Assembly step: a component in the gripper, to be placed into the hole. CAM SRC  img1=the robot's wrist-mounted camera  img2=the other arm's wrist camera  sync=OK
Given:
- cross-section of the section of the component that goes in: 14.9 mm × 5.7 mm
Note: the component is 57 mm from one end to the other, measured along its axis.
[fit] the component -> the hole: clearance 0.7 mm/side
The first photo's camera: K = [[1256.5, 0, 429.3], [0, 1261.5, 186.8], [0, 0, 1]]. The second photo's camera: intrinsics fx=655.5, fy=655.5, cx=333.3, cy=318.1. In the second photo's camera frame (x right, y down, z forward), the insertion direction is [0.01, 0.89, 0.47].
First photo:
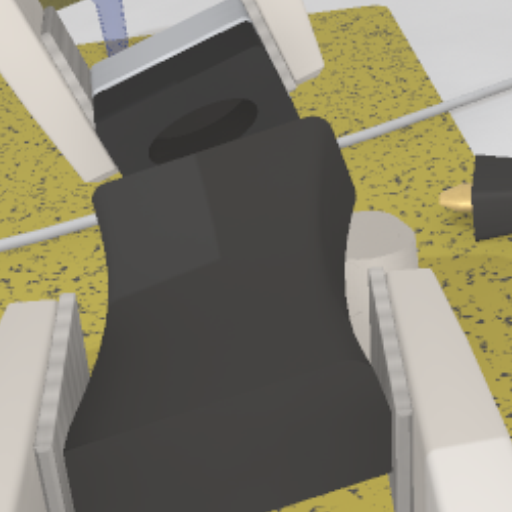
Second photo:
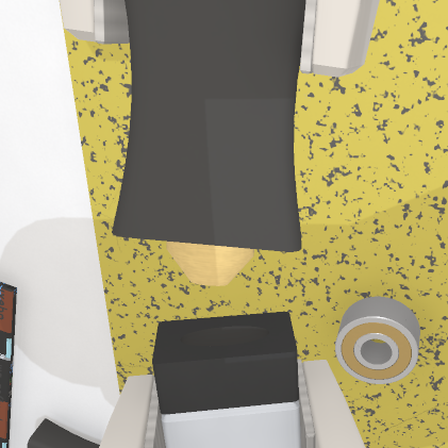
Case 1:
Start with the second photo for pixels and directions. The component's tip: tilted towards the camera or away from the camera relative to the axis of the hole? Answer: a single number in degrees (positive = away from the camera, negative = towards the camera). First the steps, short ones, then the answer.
If it were straight, the component would be seen about 66° from end-on
It's seen about 67° from end-on
Its tail end leans 67 - 66 = 1° away from the camera, so its tip points towards the camera
So: -1
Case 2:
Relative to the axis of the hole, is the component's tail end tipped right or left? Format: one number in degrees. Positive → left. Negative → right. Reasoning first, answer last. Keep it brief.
Tip at [209, 282]
30 mm back along its center line: [216, 106]
If it were straight, that would be at [190, 106]
The difference has a component of 26.2 px right
At about 6.53 px/mm, that's 26.2 / 6.53 = 4.0 mm
Its tail end leans asin(4.0 / 30) = 8° that way, so its tip points left
So: -8
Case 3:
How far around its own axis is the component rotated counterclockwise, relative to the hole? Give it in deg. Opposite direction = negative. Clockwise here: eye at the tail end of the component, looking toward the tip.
-5
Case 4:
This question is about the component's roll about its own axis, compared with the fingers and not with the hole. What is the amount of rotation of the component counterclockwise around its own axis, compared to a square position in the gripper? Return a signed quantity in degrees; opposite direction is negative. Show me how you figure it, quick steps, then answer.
Across its tip, its midline runs from [191, 281] to [227, 284]
Square in the fingers, that would run from [192, 279] to [226, 286]
So it's rolled about 16° counterclockwise
So: 16
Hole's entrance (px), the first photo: [203, 132]
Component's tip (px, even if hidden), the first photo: [225, 160]
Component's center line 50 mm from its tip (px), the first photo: [231, 415]
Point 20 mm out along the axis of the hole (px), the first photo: [220, 196]
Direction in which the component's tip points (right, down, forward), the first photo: [-0.15, -0.51, 0.85]
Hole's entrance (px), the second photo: [225, 335]
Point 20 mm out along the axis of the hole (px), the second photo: [214, 232]
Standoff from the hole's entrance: 10.8 mm
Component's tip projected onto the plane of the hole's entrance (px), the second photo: [215, 336]
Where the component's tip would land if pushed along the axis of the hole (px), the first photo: [215, 127]
